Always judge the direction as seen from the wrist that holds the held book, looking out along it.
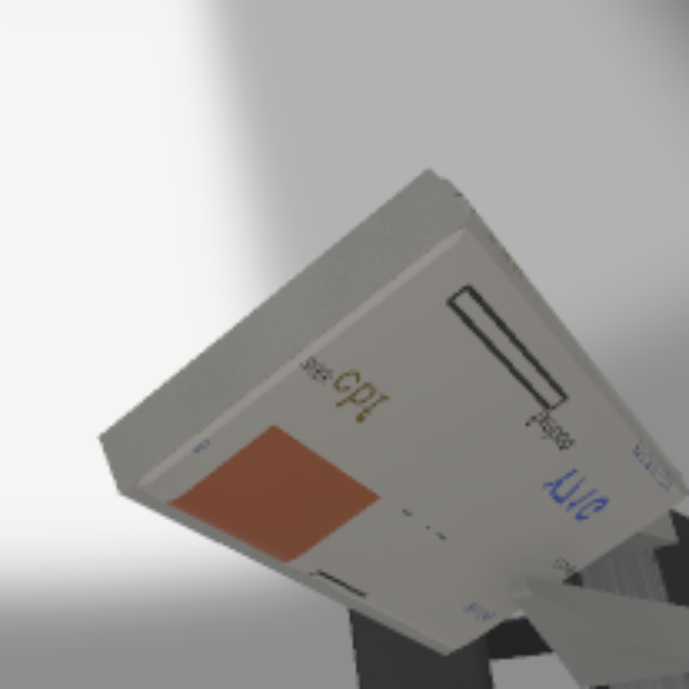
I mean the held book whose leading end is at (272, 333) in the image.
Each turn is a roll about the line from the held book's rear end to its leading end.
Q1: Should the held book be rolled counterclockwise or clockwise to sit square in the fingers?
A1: counterclockwise
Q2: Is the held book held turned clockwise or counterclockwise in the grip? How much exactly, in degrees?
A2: 22.2° clockwise
